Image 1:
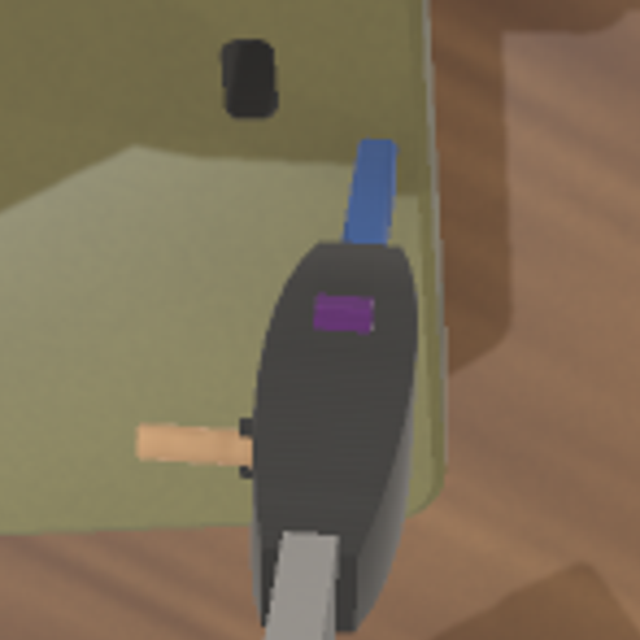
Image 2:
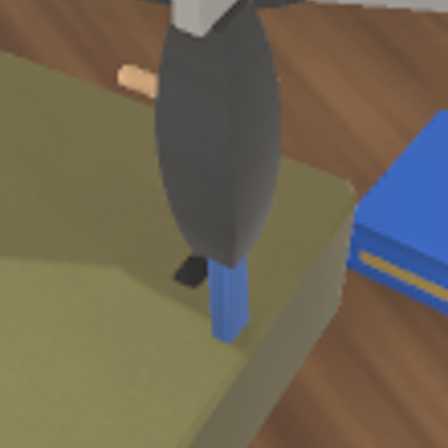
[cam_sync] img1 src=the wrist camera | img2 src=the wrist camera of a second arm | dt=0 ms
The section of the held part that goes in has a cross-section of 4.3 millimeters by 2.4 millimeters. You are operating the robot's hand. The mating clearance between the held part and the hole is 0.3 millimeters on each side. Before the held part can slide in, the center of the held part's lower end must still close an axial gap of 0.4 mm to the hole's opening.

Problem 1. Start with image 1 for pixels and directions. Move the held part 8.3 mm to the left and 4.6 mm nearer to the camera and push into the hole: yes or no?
No. Swing the held part's tail end 3° to the right and 7° nearer to the camera, pivoting on its leading end. Roll it 6° anticlockwise, as seen from its tail end. Then make that move, and guide it straight in.
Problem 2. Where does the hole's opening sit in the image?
(249,80)
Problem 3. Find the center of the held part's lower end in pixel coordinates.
(377,168)
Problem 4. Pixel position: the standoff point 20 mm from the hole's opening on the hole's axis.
(228,216)
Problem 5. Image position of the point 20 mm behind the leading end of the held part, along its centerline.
(348,347)
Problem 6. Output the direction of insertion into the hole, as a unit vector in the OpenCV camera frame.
[0.05, -0.54, 0.84]
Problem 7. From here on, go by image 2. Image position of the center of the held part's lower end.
(231,327)
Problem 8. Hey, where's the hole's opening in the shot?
(194,270)
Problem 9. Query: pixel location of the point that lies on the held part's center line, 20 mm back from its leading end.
(222,193)
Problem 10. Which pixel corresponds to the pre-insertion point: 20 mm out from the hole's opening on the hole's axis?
(205,126)
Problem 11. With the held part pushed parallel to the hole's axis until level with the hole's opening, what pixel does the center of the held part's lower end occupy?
(230,330)
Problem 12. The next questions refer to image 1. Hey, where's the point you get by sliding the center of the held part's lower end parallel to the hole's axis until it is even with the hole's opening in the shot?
(377,165)
